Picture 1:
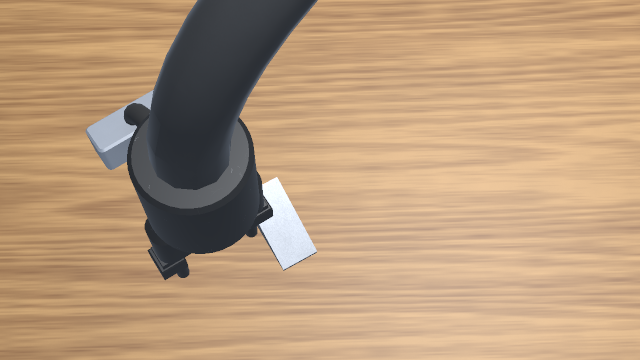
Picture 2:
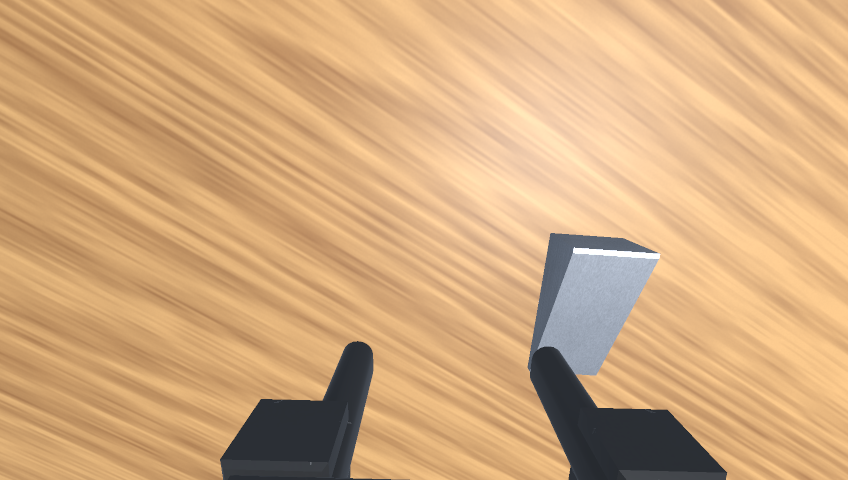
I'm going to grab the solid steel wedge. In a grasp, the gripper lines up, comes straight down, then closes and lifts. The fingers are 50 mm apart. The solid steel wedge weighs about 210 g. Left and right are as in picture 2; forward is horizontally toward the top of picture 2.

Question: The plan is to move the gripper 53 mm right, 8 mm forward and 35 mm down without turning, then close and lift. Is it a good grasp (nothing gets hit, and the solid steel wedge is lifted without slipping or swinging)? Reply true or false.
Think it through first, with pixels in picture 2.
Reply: Open fingertips: (513, 294) and (634, 297)
Their height above the table: 8 mm
Way in: clear.
The fingers overlap it by 10 mm from their tips.
Width at the pads: 30 mm
Once gripped, the pads press on it head-on.
Weight: about 210 g
Center of mass: (584, 296), 0 mm horizontally from the middle of where it's gripped
The pads can hold that.
Answer: true
